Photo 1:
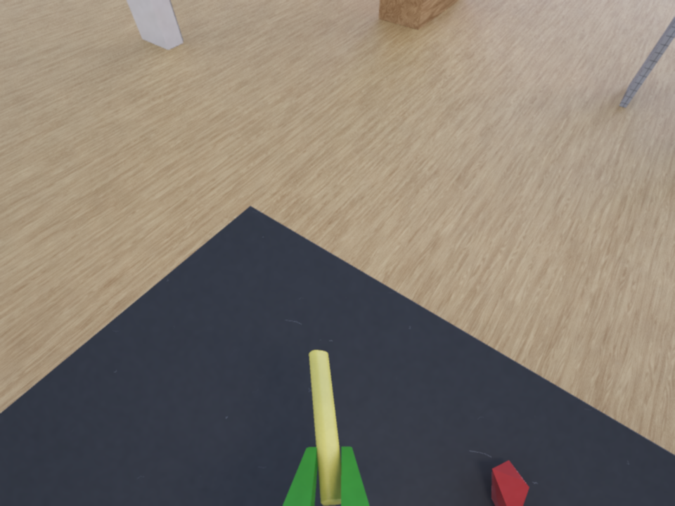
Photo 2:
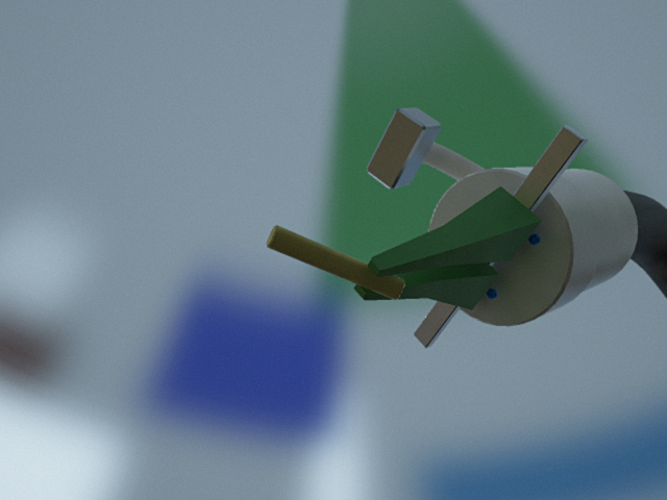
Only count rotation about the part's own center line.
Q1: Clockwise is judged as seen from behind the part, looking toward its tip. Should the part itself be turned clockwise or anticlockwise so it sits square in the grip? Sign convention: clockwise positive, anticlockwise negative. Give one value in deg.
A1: -29
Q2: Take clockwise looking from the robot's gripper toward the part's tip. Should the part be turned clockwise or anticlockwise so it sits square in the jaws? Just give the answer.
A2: Anticlockwise
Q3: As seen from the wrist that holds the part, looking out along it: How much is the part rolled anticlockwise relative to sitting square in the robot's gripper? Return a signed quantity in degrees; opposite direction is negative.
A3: -29
